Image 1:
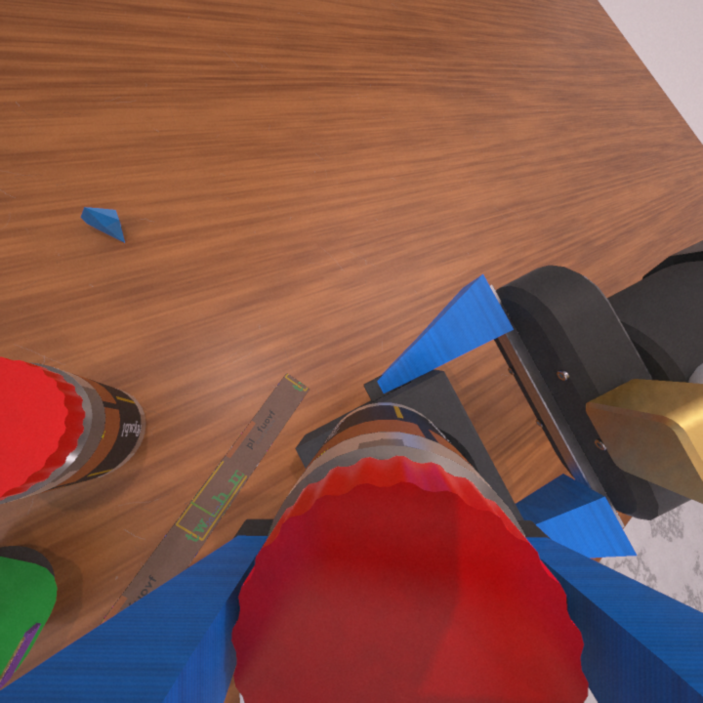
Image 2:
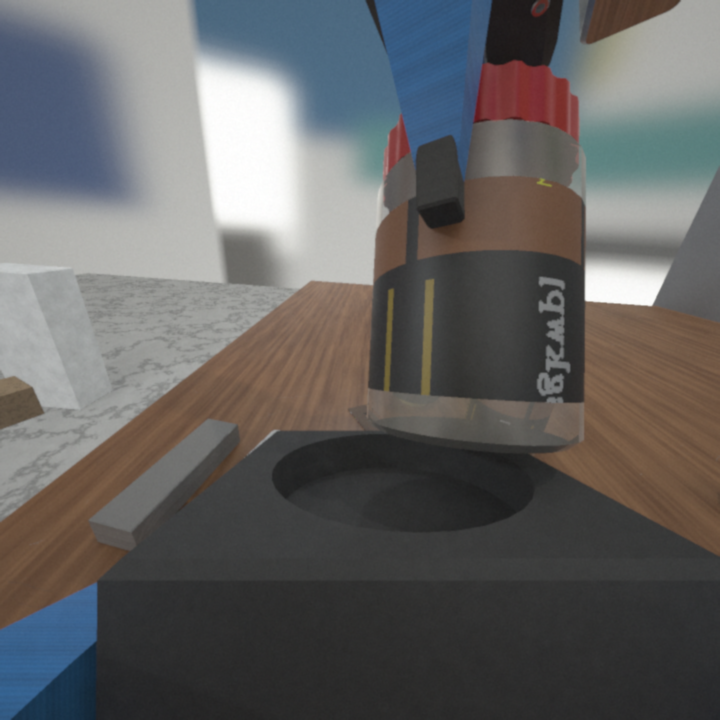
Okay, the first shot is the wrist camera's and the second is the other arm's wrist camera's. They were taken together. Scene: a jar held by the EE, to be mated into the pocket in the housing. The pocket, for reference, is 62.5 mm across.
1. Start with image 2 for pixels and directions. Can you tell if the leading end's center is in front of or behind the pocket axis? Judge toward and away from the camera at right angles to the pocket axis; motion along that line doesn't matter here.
behind
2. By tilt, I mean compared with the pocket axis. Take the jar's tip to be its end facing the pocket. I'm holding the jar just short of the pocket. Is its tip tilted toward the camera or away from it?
Toward the camera.
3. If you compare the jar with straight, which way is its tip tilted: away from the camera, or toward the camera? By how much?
Toward the camera, 3.1 degrees
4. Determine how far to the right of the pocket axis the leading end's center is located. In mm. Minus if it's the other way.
17.5
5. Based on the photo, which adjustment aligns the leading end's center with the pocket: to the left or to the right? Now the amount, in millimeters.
17.5 mm left
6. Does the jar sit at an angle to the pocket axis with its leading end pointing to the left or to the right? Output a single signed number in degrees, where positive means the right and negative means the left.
-2.2
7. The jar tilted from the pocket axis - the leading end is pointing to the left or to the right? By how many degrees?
2.2° left
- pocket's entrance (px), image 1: (411, 492)
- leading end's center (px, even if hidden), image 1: (385, 465)
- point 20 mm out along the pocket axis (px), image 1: (421, 517)
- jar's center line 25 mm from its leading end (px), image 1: (387, 491)
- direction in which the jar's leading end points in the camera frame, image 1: [0.10, 0.05, 0.99]
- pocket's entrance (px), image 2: (395, 462)
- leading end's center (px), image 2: (462, 429)
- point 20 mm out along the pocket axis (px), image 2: (395, 386)
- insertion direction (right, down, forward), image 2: [0.00, 1.00, -0.01]
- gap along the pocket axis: 7.9 mm
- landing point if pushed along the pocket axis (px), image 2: (462, 458)
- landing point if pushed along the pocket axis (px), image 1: (384, 458)
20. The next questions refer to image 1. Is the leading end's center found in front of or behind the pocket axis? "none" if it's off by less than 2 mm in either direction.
in front
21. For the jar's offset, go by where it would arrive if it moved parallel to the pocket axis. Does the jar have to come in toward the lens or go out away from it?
out
